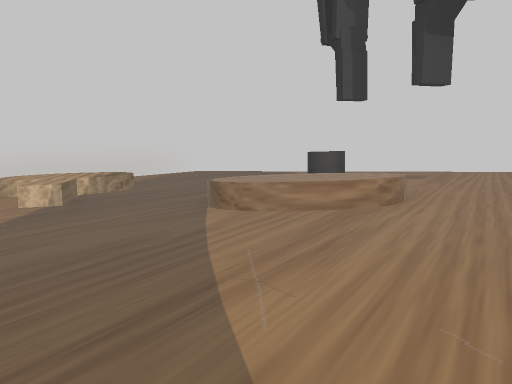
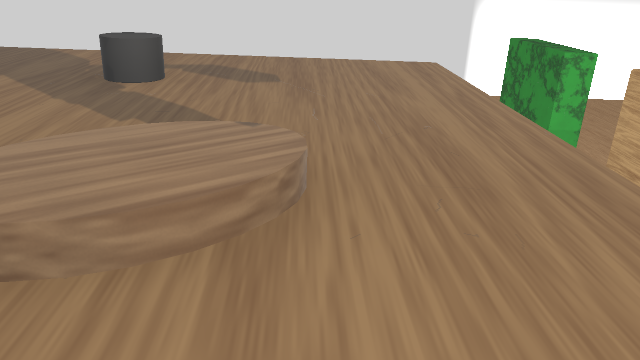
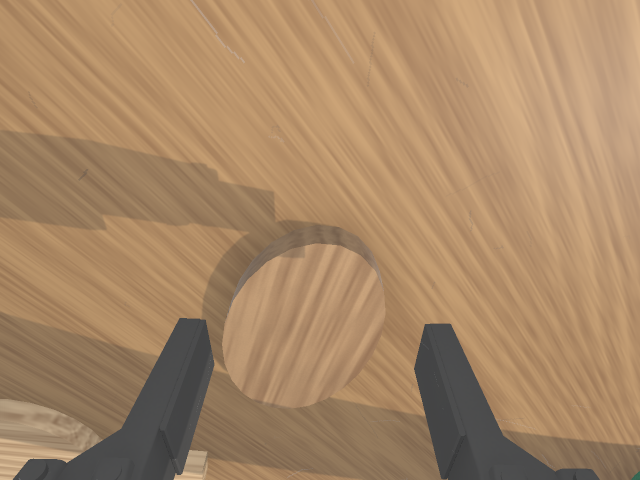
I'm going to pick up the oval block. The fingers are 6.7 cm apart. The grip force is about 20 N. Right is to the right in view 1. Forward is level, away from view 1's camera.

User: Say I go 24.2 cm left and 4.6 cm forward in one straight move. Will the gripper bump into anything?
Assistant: No
